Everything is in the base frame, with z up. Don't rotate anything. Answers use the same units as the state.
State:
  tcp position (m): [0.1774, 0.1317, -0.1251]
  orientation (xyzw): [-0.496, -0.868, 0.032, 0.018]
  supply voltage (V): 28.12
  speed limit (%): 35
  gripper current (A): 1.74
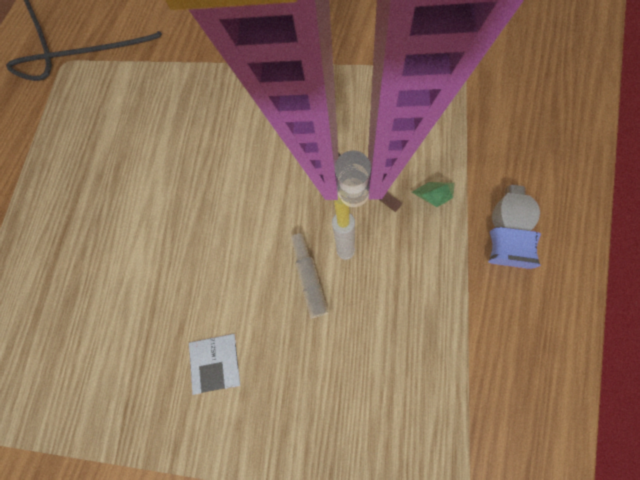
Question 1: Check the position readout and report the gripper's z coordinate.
-0.1251
